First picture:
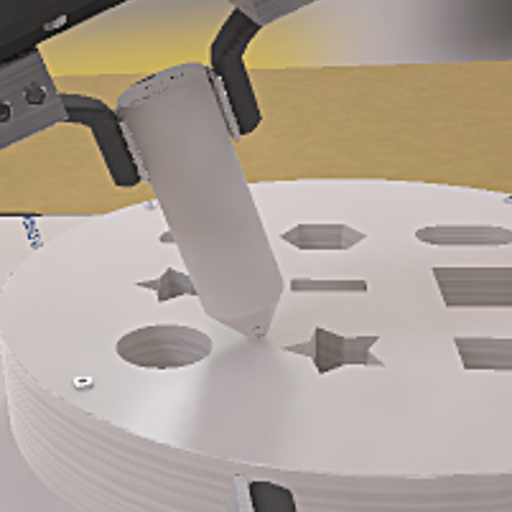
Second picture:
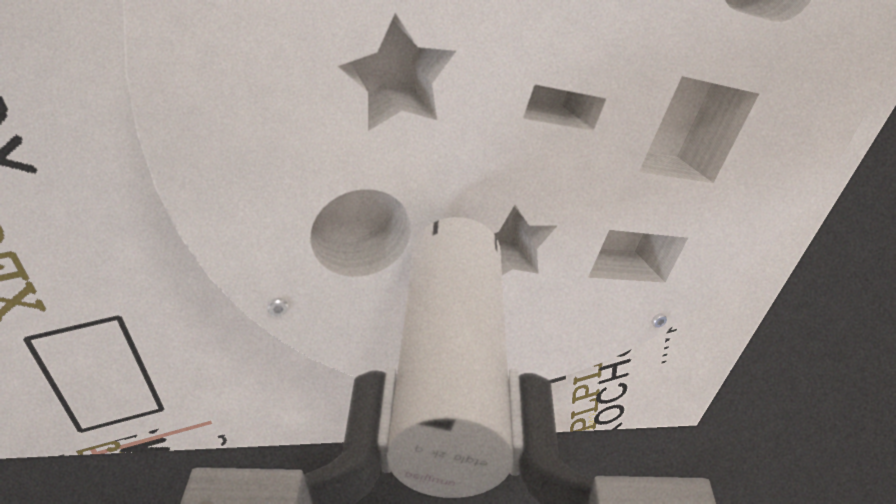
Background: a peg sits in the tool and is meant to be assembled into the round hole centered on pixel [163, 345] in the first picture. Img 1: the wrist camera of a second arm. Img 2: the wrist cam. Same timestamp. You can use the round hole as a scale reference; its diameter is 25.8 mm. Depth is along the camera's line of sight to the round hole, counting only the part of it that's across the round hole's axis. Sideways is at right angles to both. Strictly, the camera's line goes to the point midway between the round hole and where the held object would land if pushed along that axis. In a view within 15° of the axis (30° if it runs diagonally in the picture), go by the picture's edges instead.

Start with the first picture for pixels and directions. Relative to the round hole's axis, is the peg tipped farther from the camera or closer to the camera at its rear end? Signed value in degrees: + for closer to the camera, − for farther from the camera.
6
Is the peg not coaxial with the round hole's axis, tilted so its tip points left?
No
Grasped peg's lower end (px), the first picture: [258, 335]
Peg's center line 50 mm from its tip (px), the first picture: [194, 171]
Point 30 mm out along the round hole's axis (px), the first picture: [159, 241]
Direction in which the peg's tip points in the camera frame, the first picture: [0.42, 0.81, 0.41]
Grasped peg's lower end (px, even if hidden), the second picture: [457, 225]
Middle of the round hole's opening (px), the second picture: [361, 234]
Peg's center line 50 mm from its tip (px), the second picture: [453, 361]
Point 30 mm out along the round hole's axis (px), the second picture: [389, 306]
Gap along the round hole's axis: 0.9 mm
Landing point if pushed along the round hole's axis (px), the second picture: [456, 223]
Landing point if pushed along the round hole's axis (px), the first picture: [258, 338]
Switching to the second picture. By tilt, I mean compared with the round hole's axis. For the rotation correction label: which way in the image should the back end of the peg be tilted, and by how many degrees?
Right, 19°
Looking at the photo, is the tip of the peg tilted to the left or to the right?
To the right.
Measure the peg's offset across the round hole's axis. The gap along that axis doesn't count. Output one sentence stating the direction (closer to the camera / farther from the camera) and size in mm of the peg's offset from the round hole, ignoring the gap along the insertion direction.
The peg is 10.3 mm farther from the camera.
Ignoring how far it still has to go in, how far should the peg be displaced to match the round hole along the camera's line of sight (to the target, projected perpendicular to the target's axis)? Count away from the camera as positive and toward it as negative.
-10.3 mm
